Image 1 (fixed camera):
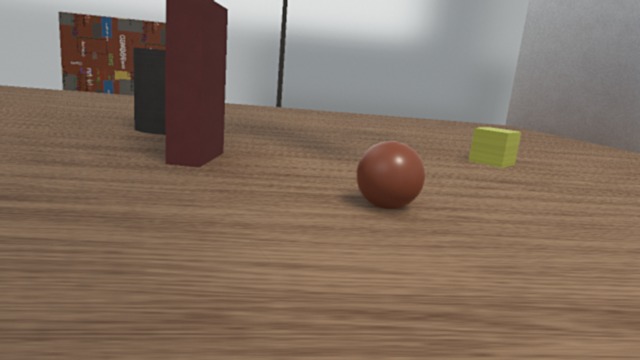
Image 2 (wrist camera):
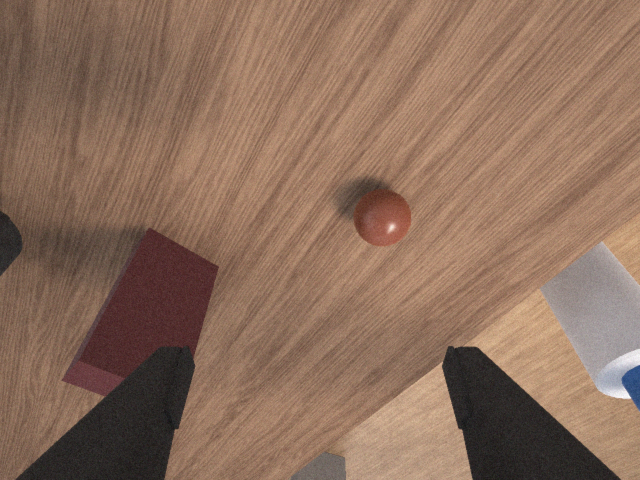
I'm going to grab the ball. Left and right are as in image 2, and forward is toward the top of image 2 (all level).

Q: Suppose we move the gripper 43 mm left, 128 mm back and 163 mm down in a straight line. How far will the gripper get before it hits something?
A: About 169 mm
